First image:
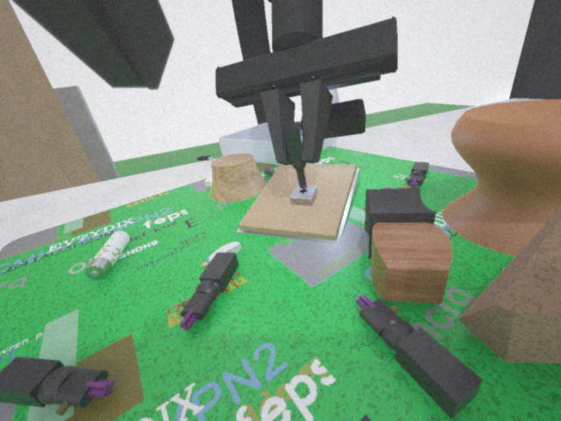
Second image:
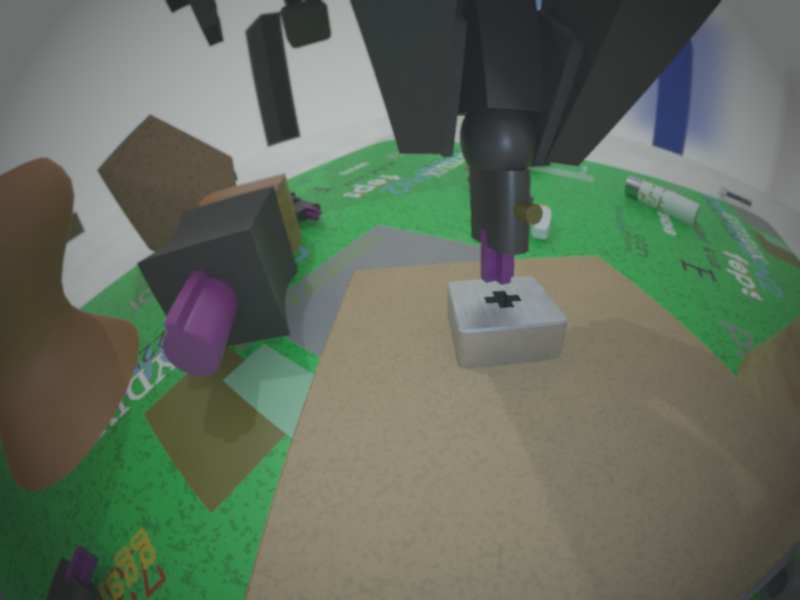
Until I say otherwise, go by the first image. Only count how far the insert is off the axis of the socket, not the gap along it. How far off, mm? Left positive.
-0.8 mm
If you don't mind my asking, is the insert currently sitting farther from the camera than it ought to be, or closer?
closer
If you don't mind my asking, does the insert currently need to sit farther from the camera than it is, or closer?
farther
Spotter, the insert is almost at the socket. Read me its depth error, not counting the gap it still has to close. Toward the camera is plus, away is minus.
+1.1 mm
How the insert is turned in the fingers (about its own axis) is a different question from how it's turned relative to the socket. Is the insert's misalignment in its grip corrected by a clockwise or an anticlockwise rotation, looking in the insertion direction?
Clockwise
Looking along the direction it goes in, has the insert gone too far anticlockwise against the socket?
Yes
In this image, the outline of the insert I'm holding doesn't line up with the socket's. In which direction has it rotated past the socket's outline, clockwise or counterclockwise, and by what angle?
Counterclockwise, 17.3°.
